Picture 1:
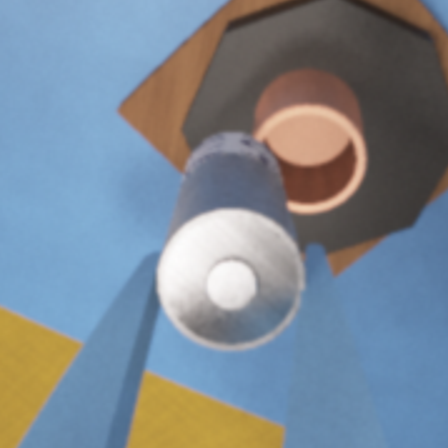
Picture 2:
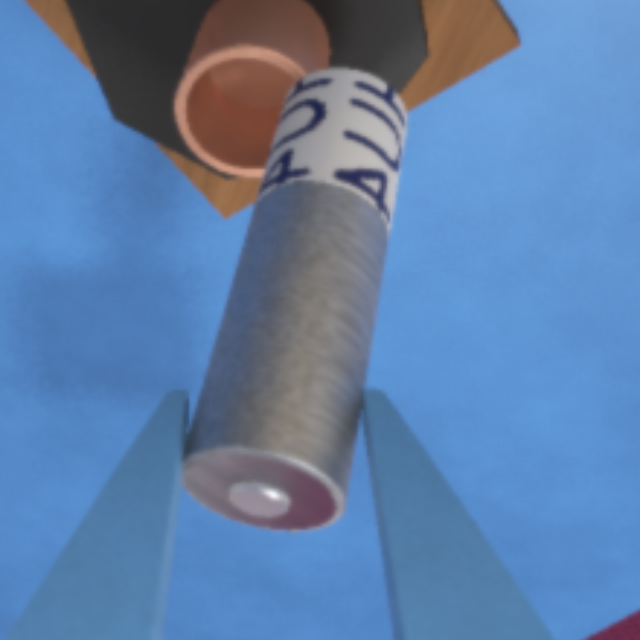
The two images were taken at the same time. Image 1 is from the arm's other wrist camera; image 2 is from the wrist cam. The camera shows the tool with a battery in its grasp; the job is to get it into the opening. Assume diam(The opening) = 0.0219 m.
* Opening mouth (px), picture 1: (307, 160)
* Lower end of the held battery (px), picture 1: (232, 179)
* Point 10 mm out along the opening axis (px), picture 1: (307, 179)
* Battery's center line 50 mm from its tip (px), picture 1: (231, 242)
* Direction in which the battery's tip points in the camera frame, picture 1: [-0.20, -0.31, 0.93]
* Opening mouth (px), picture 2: (247, 115)
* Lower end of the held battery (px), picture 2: (344, 116)
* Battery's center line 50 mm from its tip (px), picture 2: (290, 360)
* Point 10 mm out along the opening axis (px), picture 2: (240, 145)
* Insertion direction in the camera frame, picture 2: [0.12, -0.61, 0.79]
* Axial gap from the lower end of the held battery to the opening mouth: 2 mm
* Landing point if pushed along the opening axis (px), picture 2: (345, 110)
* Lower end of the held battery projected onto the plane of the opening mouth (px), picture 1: (232, 175)
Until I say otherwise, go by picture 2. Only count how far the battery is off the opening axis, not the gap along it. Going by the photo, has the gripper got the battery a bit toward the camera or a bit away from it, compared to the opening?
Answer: A bit toward the camera, 4 mm.
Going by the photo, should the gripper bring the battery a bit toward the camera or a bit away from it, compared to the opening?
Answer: A bit away from the camera, 4 mm.
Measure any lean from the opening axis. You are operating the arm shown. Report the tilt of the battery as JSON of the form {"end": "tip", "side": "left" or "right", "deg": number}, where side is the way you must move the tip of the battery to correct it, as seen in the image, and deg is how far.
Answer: {"end": "tip", "side": "left", "deg": 4.4}
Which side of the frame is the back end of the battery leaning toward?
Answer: Left
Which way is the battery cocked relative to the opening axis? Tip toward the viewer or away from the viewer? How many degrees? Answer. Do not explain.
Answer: Toward, 12.8°
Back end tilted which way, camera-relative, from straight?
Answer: Away from the camera.
